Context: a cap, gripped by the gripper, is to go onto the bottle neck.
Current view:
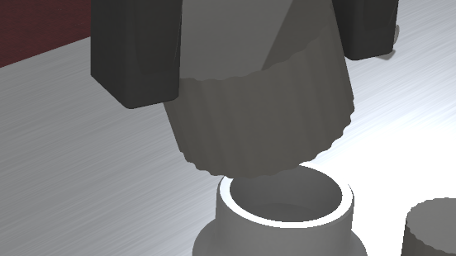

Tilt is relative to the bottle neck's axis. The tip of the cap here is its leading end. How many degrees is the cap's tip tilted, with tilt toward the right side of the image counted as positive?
16°

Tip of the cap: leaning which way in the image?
Right

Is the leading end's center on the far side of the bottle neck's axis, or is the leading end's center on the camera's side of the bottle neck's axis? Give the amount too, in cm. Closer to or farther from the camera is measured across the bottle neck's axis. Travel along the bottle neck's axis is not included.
camera's side, 0.22 cm

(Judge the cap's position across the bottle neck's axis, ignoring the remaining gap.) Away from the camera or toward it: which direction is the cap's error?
Toward the camera.

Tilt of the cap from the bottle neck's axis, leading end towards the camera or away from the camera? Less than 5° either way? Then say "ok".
away

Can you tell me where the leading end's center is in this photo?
x=265, y=117

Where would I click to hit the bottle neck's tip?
x=286, y=191

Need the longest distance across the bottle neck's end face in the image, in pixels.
132 px

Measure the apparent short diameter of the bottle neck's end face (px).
69 px

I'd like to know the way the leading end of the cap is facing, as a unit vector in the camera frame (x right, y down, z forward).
[0.20, 0.80, 0.56]

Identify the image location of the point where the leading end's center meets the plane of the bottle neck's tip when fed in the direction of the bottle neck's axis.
x=259, y=195

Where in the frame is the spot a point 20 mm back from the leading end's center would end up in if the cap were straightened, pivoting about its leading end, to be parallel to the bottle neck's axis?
x=272, y=14

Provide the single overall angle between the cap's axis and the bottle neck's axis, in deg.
19°
